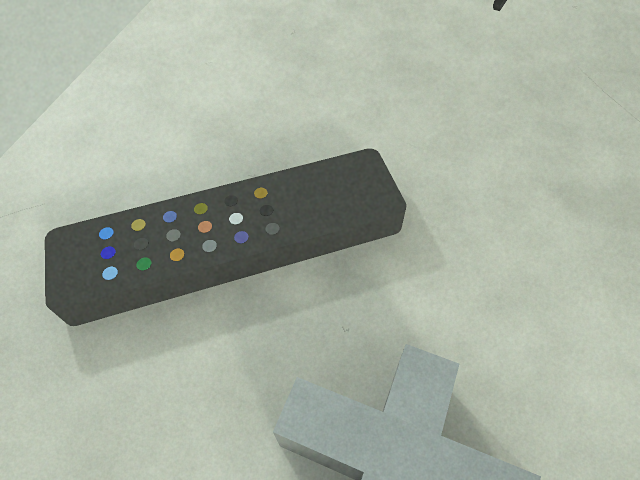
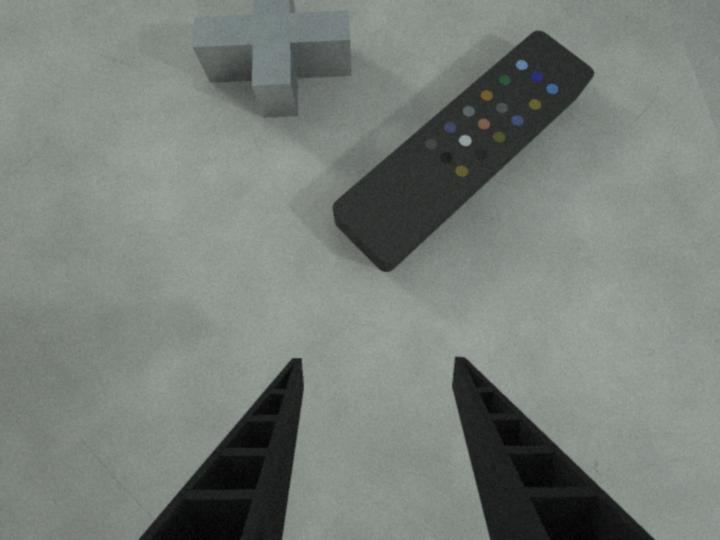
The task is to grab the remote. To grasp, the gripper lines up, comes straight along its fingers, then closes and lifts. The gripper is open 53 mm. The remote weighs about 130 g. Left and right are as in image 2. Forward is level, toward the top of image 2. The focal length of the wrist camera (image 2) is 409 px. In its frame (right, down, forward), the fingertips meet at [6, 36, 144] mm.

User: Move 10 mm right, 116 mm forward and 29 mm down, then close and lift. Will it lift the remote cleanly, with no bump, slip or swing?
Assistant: No

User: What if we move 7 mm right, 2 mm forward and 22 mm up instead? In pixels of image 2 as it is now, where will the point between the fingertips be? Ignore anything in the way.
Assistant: [402, 362]

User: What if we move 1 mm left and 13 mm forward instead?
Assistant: [373, 335]
